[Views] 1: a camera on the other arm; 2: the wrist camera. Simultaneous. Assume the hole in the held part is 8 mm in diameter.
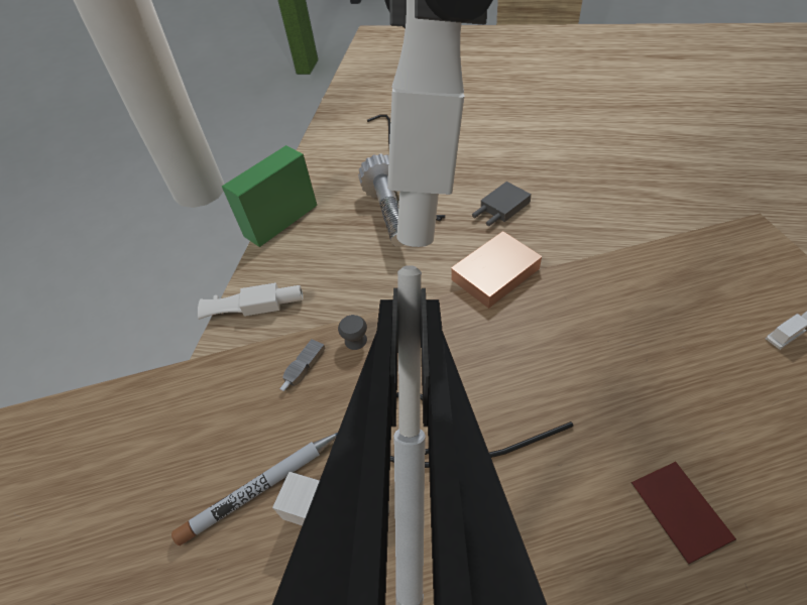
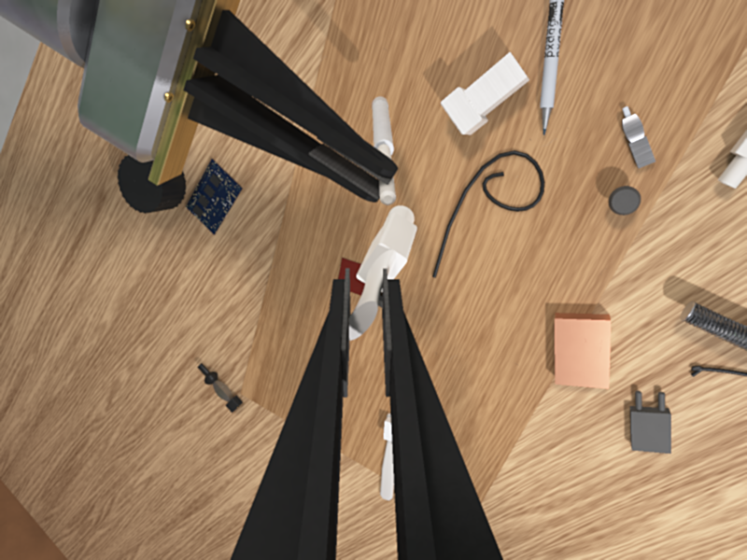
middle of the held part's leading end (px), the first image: (415, 238)
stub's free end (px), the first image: (409, 267)
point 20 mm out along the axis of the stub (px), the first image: (409, 204)
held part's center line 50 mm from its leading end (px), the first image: (429, 72)
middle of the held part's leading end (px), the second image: (401, 217)
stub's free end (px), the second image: (388, 199)
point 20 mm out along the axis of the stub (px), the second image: (389, 220)
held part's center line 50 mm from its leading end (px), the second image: (378, 274)
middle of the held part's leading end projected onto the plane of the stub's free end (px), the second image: (400, 210)
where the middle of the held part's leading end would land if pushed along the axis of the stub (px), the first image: (415, 260)
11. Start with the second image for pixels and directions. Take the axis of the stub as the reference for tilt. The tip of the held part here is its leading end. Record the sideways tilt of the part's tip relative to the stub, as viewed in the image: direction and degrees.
Right, 13°
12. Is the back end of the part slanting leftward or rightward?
It slants leftward.
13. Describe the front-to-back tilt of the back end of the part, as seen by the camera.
Leaning toward the camera
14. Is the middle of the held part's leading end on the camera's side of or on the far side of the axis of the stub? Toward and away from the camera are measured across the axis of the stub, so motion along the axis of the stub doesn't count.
far side
